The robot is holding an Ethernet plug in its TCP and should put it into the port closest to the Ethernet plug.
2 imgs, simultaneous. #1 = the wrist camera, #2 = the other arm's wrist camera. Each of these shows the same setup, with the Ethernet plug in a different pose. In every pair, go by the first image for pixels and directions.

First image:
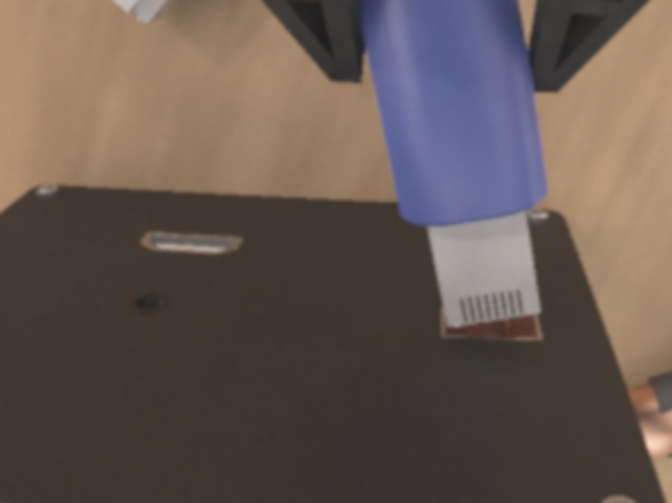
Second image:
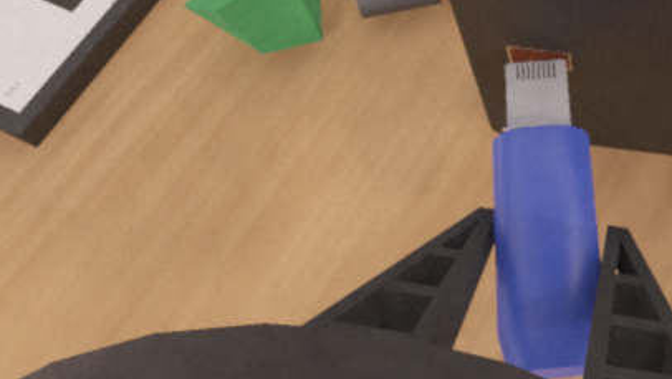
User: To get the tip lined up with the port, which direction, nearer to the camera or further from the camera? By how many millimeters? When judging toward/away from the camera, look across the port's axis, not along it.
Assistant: 1.6 mm further

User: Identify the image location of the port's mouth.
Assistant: (490,323)

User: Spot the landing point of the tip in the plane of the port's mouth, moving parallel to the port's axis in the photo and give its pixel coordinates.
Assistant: (491,329)

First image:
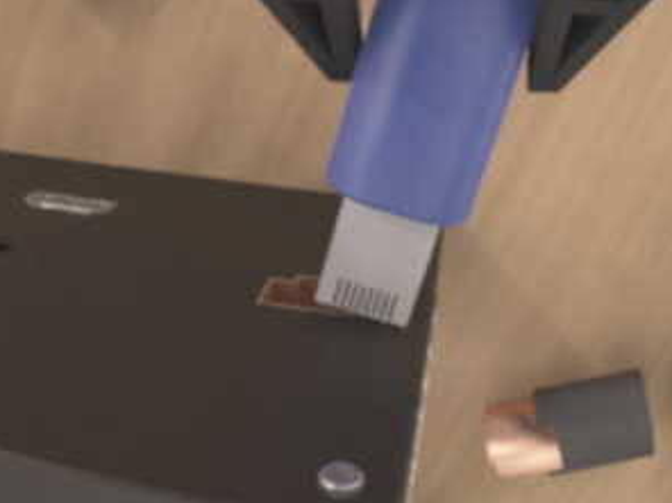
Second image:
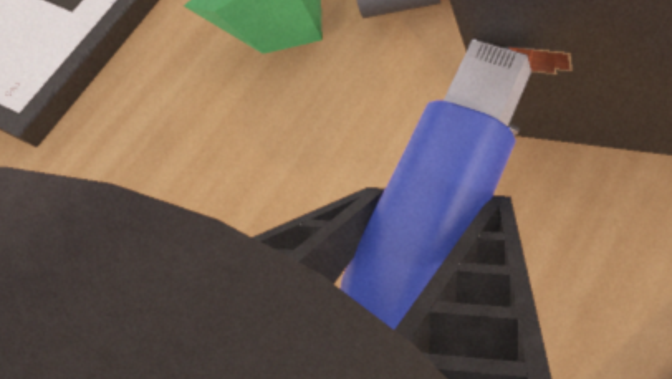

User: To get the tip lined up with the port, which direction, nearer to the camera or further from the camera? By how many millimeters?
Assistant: 3.4 mm further

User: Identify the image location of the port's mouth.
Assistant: (311,296)

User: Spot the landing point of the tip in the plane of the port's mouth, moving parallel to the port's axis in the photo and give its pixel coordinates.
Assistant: (362,312)

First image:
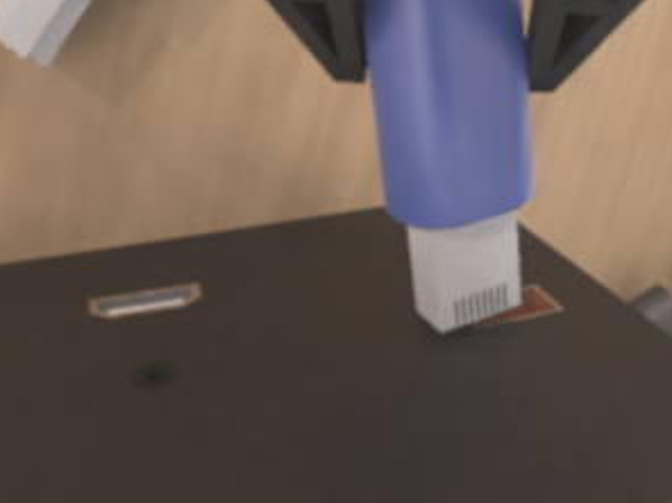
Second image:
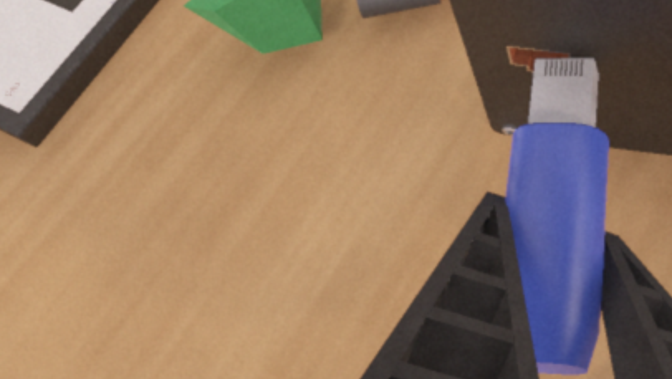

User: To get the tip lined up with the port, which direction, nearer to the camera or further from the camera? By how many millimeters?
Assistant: 3.2 mm further

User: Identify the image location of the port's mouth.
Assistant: (506,306)

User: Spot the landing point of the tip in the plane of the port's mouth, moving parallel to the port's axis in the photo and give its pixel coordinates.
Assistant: (469,318)

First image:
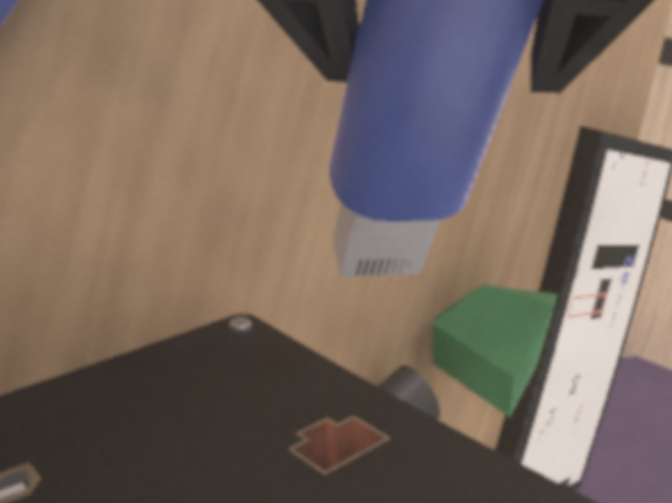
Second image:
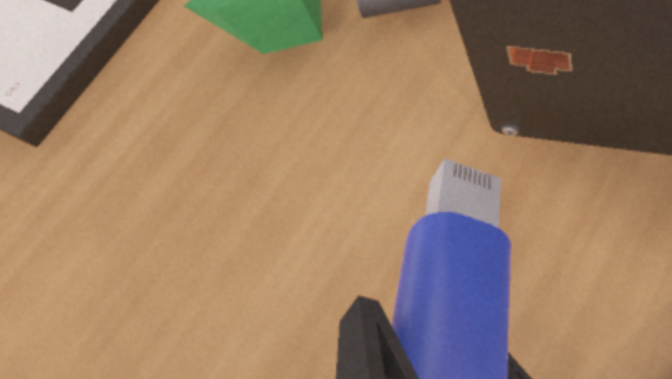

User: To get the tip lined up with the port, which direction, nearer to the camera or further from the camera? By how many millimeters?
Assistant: 10.0 mm nearer

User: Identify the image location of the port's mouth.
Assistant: (339,444)

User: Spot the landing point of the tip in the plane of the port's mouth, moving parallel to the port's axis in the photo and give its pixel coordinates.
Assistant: (371,406)

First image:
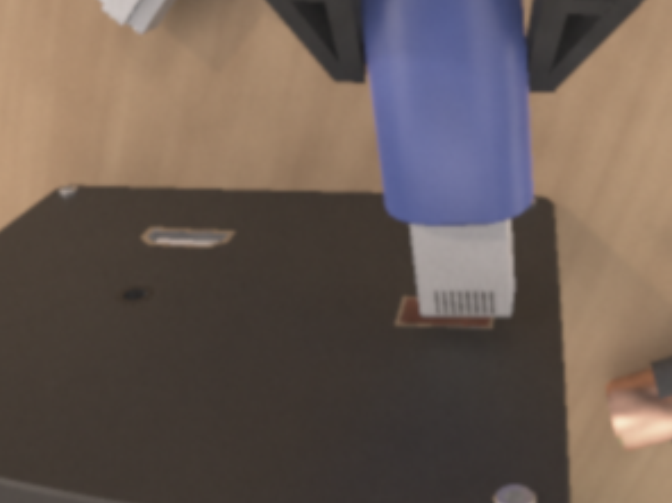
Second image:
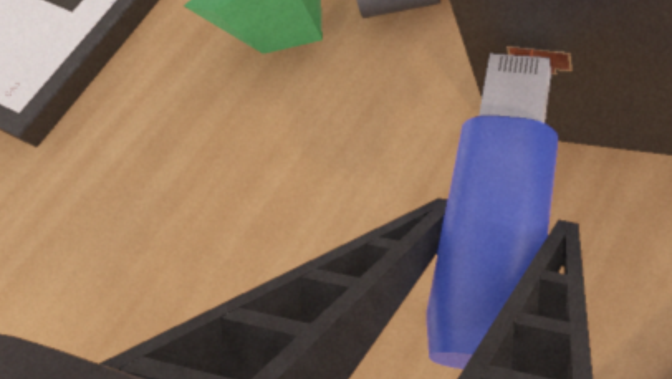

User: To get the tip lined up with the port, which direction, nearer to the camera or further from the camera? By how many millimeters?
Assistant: 2.4 mm further

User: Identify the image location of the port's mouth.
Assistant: (446,312)

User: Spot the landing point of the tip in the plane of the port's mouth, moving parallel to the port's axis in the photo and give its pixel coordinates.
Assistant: (468,320)
